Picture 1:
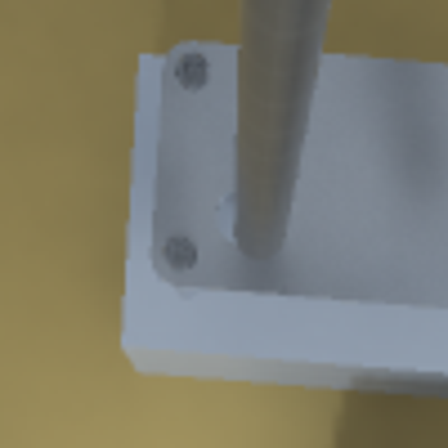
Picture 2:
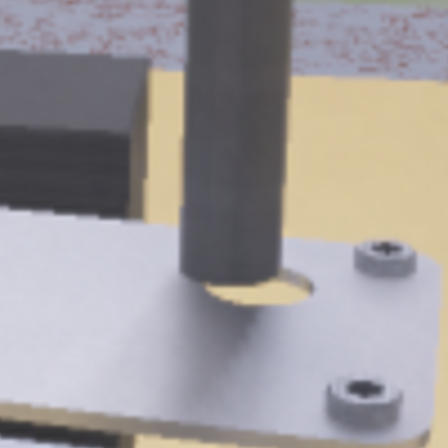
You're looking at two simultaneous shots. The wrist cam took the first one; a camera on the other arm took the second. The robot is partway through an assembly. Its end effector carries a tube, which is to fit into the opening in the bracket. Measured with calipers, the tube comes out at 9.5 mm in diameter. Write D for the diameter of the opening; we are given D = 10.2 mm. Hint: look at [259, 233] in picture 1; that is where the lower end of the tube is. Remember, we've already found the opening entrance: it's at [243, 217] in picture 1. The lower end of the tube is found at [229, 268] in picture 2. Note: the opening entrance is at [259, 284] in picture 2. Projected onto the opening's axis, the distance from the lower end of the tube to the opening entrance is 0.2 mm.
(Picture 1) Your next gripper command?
Move the tube 2.9 mm left and 2.8 mm up in the image. Then push it straight in.
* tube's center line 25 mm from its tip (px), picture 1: [263, 196]
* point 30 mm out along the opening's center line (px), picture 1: [243, 170]
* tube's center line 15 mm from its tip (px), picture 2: [236, 112]
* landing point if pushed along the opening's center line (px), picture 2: [229, 270]
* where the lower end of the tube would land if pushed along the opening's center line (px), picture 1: [259, 233]
